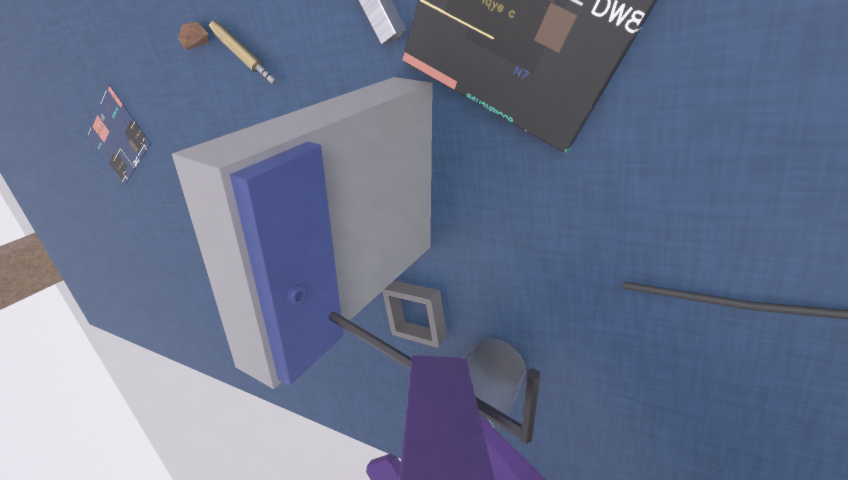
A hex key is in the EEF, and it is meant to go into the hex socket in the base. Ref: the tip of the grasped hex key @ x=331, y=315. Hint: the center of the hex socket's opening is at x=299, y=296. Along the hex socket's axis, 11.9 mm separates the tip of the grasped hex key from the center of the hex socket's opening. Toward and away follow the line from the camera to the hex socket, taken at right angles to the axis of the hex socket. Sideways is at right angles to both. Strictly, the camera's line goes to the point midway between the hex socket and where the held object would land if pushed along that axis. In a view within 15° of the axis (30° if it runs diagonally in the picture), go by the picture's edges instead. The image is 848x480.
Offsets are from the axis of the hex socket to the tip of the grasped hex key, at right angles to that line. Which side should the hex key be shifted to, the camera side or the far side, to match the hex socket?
The camera side, 6 mm.
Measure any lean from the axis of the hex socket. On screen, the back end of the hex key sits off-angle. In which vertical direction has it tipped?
Down
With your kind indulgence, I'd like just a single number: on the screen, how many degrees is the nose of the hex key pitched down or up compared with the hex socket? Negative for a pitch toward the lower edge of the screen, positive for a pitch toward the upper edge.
+6°
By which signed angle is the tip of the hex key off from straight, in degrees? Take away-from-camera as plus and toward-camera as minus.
+4°
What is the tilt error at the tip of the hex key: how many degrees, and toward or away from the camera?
4° away from the camera
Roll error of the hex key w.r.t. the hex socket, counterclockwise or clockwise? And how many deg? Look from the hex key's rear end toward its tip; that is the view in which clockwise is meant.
Hard to tell from this view: somewhere between 22° clockwise and 18° counterclockwise. I'd look again from closer, or from another side.
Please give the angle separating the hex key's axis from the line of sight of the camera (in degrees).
53°
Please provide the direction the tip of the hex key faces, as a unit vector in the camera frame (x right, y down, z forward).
[-0.79, -0.33, 0.52]
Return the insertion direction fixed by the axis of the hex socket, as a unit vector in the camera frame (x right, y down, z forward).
[-0.86, -0.28, 0.44]
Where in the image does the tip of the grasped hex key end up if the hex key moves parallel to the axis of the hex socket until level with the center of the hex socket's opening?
x=306, y=304
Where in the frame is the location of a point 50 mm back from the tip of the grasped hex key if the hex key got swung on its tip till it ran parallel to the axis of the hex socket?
x=457, y=372
